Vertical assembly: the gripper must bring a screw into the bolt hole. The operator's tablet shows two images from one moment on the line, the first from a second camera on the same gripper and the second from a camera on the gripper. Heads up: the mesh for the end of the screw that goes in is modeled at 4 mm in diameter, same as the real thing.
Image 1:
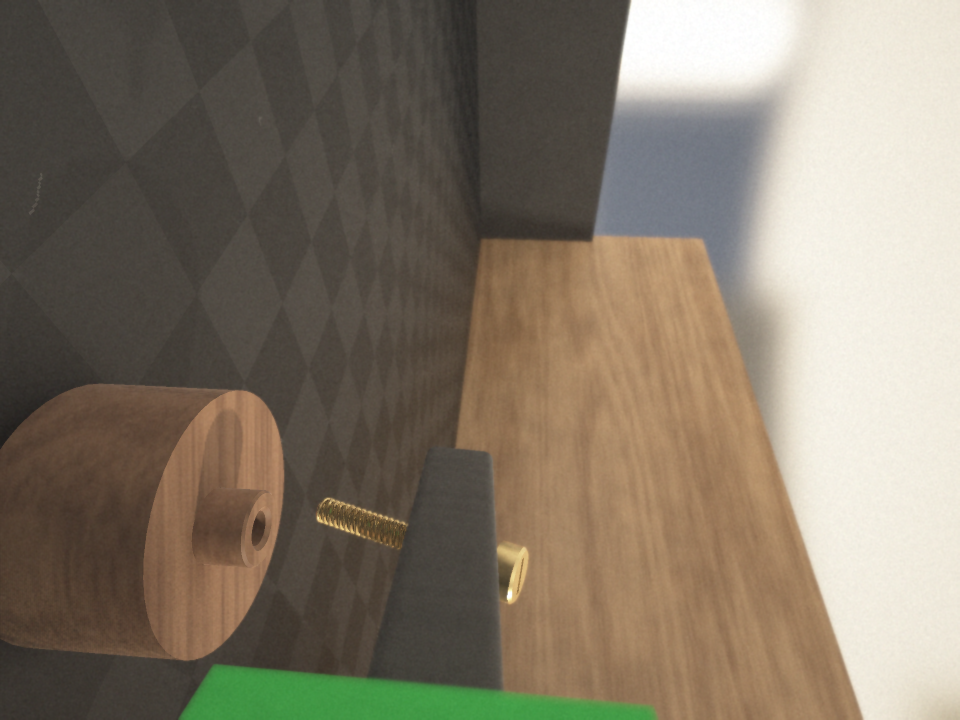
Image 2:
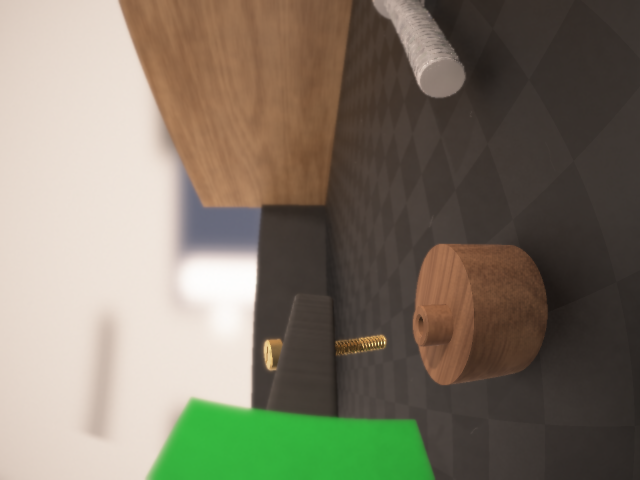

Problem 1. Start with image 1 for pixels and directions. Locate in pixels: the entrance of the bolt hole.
[262, 528]
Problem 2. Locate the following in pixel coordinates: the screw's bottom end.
[323, 509]
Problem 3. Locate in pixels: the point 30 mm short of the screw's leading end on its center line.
[500, 569]
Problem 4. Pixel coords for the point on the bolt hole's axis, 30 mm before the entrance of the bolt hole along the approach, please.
[446, 540]
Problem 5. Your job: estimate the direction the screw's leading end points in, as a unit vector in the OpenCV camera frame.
[-0.92, -0.17, 0.35]
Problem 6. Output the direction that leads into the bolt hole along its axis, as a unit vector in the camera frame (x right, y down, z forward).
[-1.00, -0.04, 0.06]
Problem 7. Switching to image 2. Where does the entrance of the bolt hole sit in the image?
[419, 326]
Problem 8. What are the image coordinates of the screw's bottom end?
[383, 341]
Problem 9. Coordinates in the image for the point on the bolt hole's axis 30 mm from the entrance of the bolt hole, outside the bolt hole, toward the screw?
[313, 328]
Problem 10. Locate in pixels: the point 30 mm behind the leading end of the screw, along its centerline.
[278, 354]
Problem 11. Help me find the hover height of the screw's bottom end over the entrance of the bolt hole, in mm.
10 mm
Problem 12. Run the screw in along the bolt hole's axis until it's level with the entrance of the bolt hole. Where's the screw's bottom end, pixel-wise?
[417, 339]
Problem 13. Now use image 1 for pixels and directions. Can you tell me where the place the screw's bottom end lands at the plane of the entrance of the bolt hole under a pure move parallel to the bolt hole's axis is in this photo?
[259, 505]
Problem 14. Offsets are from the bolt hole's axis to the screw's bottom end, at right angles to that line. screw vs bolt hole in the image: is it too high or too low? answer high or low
high
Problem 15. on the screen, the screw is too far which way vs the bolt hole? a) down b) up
b
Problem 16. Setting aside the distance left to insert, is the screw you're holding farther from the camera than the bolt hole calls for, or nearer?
Nearer
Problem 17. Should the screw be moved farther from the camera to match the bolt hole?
Yes
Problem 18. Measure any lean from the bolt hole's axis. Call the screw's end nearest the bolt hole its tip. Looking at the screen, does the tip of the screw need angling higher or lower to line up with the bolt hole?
Lower
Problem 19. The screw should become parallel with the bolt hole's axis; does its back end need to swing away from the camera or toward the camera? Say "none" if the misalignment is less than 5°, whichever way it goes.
away
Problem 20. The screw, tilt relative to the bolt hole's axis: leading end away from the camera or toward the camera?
away
